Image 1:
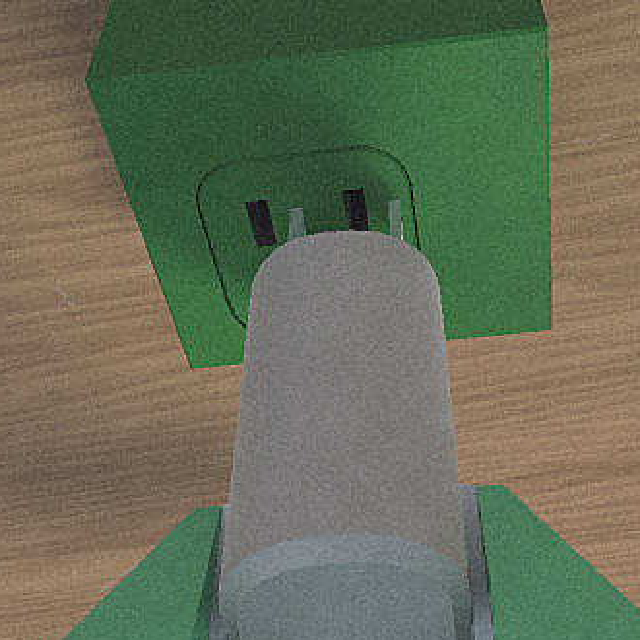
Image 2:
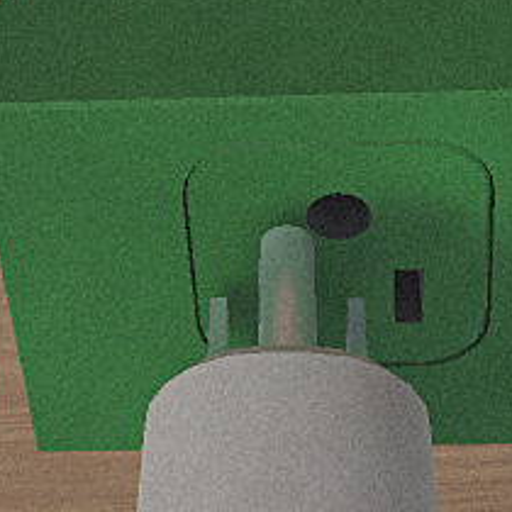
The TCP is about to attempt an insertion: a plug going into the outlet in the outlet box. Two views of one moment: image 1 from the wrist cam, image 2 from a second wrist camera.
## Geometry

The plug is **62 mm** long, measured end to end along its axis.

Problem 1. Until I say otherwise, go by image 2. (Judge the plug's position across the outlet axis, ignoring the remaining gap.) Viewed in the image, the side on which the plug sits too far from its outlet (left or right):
Left
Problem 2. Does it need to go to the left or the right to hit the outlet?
right
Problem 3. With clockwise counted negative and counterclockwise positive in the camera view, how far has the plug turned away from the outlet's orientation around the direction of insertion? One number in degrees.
-2.5°
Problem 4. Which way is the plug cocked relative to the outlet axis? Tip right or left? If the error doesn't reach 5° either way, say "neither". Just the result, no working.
neither
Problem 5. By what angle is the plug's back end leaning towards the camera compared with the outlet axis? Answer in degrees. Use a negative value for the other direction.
-2.2
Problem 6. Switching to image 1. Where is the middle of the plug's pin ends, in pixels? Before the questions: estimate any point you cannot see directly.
(351, 253)
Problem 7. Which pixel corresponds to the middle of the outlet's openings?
(315, 248)
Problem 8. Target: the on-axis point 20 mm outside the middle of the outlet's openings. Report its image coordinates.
(312, 350)
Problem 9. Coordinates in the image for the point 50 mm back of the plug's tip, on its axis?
(352, 551)
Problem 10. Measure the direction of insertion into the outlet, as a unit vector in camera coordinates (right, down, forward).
[-0.06, -0.72, 0.69]
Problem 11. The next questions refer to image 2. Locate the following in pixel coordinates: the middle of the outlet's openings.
(340, 260)
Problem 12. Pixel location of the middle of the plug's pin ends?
(287, 280)
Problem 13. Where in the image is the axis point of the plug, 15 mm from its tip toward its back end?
(287, 445)
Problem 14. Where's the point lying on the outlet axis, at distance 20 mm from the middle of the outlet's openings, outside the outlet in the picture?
(349, 477)
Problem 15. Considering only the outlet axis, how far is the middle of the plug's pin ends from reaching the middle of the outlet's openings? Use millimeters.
2 mm
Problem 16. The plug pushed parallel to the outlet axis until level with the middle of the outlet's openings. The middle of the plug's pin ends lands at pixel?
(287, 262)
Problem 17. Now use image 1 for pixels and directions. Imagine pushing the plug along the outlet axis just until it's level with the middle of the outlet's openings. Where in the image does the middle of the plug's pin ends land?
(351, 244)
